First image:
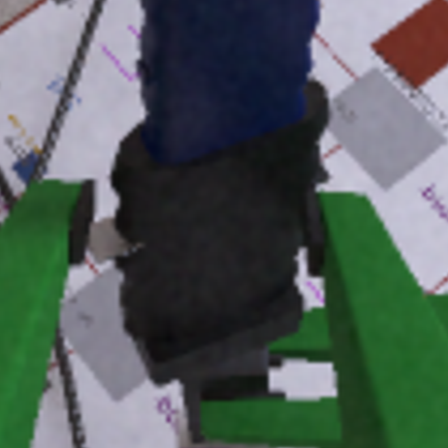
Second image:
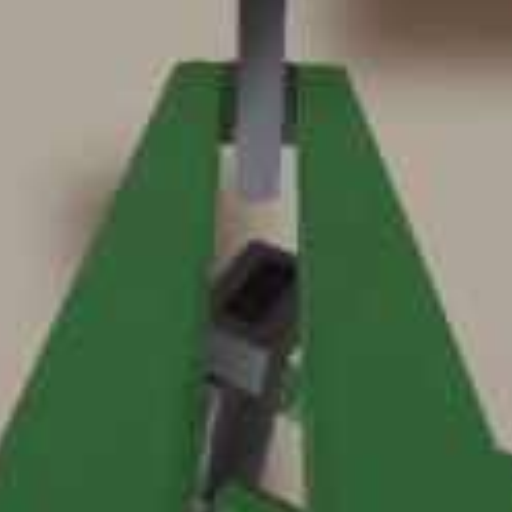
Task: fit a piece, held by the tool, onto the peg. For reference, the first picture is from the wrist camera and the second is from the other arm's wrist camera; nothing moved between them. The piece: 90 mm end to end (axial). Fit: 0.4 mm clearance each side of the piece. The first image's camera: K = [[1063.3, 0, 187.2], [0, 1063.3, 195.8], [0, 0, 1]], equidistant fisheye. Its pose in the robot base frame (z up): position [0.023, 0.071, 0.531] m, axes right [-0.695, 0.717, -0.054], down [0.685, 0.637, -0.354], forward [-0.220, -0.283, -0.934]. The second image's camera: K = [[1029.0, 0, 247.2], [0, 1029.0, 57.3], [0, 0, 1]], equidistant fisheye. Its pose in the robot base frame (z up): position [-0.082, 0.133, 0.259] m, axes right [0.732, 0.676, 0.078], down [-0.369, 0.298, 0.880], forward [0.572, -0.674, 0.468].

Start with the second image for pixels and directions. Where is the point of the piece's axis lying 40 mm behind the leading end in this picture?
(228, 462)
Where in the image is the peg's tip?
(257, 170)
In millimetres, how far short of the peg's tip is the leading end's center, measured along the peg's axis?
24 mm
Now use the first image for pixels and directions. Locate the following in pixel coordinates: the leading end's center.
(210, 321)
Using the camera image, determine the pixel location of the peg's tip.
(224, 359)
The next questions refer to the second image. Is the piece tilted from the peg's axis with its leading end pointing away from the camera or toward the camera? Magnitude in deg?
Away, 3°
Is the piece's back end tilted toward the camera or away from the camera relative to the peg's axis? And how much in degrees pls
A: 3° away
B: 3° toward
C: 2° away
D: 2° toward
B
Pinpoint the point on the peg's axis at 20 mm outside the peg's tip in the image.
(254, 278)
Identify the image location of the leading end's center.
(261, 290)
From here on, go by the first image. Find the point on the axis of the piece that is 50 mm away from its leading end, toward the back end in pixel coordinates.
(223, 135)
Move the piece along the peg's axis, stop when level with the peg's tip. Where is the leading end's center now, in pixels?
(213, 365)
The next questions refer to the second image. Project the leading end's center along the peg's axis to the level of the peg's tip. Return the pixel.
(266, 163)
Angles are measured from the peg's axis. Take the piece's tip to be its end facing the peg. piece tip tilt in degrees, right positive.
7
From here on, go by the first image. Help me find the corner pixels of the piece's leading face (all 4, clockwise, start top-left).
(119, 312), (261, 257), (301, 331), (155, 390)
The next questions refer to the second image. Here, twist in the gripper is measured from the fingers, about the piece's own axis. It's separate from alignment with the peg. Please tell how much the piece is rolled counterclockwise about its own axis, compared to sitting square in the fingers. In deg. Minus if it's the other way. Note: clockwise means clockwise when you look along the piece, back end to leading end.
26
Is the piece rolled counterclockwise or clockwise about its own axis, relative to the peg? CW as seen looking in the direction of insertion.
Counterclockwise
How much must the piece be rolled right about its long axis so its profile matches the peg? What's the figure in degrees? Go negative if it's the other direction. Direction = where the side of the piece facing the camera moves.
24
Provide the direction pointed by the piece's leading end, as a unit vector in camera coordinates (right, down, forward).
[0.14, -0.90, -0.41]
